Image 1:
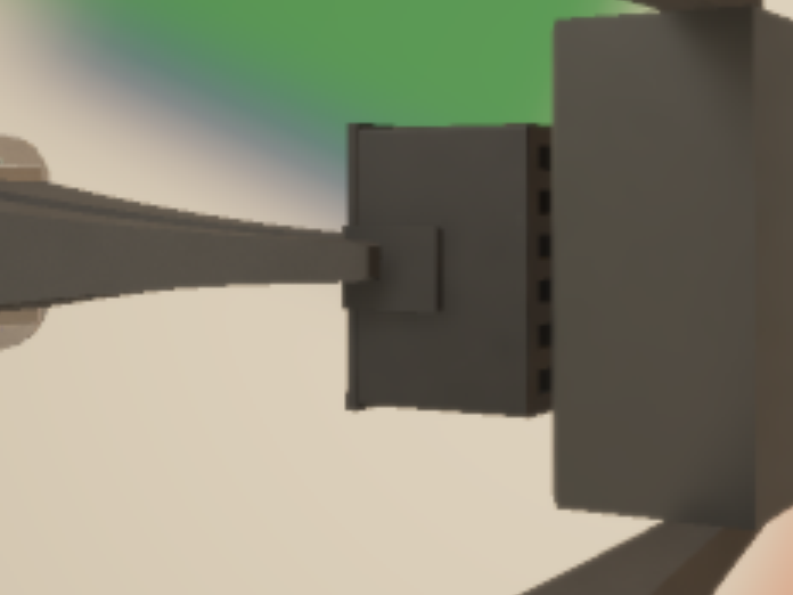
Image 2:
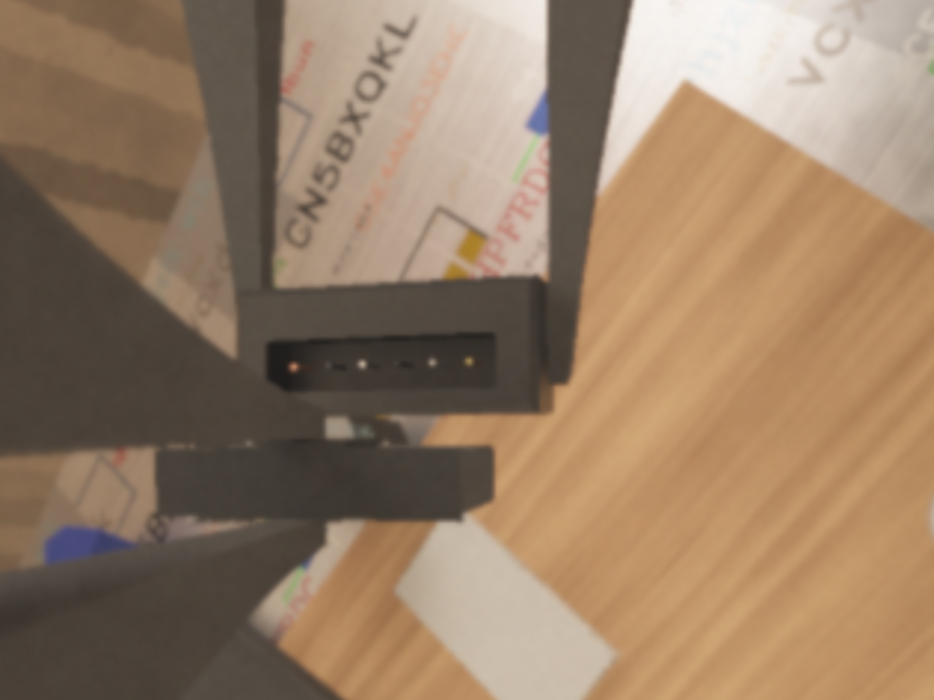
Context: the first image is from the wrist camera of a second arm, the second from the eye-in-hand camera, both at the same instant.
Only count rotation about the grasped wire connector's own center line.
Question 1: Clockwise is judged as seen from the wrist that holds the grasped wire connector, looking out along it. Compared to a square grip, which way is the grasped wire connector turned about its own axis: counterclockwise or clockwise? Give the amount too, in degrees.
0°
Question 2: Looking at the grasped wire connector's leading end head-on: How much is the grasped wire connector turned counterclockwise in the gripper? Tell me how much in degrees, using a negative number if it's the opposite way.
0
